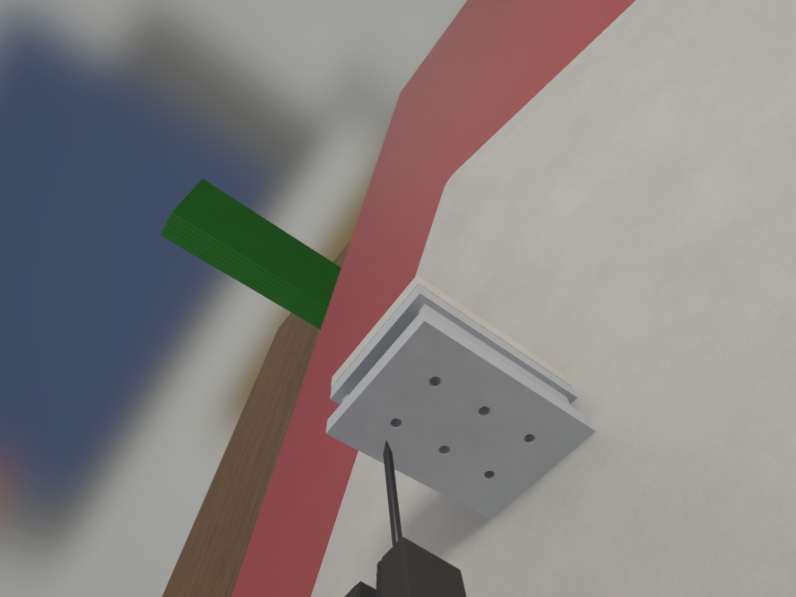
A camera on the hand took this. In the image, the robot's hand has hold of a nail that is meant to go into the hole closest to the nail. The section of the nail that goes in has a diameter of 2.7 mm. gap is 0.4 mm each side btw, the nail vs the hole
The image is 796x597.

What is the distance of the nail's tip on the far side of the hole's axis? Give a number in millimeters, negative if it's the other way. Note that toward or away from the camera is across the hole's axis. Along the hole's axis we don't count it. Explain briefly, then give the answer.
Tip at (386, 441), hole at (396, 423)
Gap along the axis ≈ 9.4 mm
Pushed straight in, it lands at (385, 419)
Its miss has a component of 5.0 px nearer to the camera
Scale that way ≈ 2.55 px/mm
Offset = 5.0 / 2.55 = 2.0 mm
=> -2.0
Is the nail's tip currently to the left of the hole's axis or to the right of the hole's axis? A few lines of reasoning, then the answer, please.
Tip at (386, 441), hole at (396, 423)
Gap along the axis ≈ 9.4 mm
Pushed straight in, it lands at (385, 419)
Its miss has a component of 9.9 px to the left
Scale that way ≈ 3.29 px/mm
Offset = 9.9 / 3.29 = 3.0 mm
=> Left
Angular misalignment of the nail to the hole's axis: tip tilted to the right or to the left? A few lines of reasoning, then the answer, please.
Tip at (386, 441)
20 mm back along its center line: (393, 509)
If it were straight, that would be at (387, 497)
The difference has a component of 5.8 px to the right
At about 3.91 px/mm, that's 5.8 / 3.91 = 1.5 mm
Its rear end leans asin(1.5 / 20) = 4° that way, so its tip points to the left
=> Left
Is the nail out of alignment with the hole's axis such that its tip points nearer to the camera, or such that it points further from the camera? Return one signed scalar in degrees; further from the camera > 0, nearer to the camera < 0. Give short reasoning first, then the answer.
If it were straight, the nail would be seen about 43° from end-on
It's seen about 60° from end-on
Its rear end leans 60 - 43 = 17° further from the camera, so its tip points nearer to the camera
=> -17
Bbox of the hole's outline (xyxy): [390, 419, 401, 427]
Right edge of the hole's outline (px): (401, 423)
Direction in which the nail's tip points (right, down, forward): [-0.11, -0.70, 0.70]
